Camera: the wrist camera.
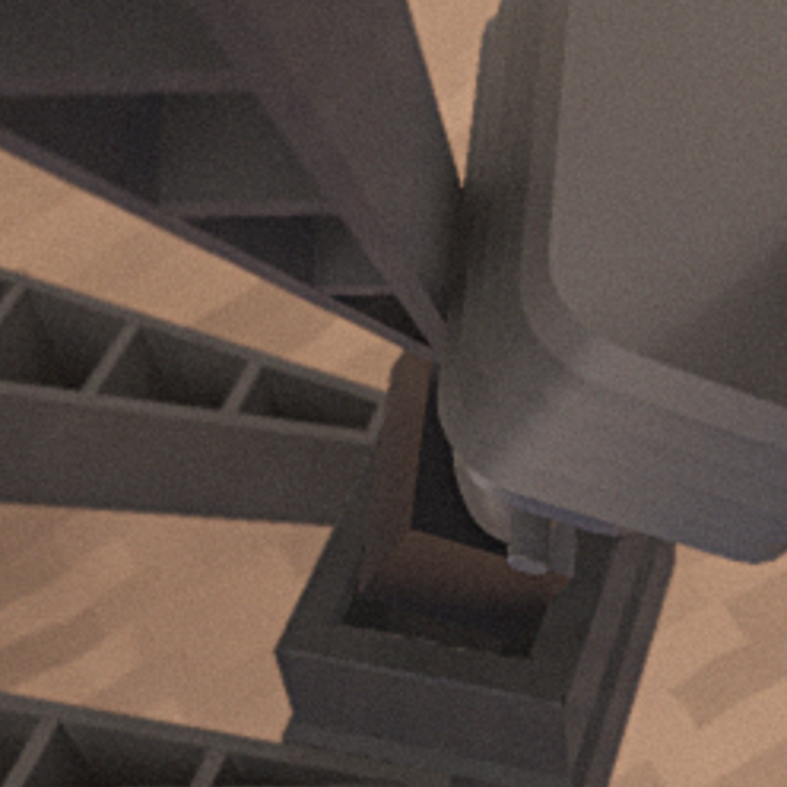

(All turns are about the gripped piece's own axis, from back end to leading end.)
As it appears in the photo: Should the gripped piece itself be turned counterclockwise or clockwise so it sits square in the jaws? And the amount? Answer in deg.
2° counterclockwise
